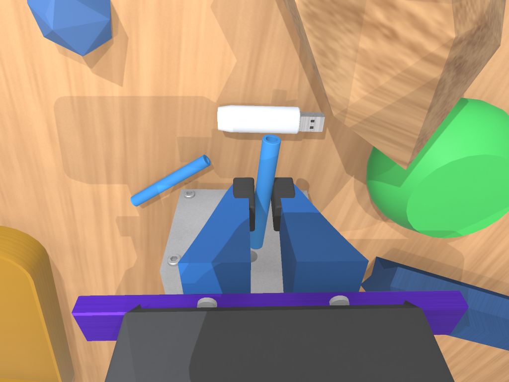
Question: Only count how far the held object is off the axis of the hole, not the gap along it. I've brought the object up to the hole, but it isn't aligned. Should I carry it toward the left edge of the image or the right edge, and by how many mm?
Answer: The left edge, 2.5 mm
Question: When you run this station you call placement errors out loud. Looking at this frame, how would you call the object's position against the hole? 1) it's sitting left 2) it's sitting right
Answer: 2
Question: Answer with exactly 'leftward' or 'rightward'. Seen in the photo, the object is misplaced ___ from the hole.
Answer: rightward
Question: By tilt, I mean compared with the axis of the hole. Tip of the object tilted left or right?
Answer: Left
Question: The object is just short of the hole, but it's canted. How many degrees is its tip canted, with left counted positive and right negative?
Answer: +5°
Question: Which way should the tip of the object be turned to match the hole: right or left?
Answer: Right
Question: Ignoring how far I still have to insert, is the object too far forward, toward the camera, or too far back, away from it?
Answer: It's too far back.
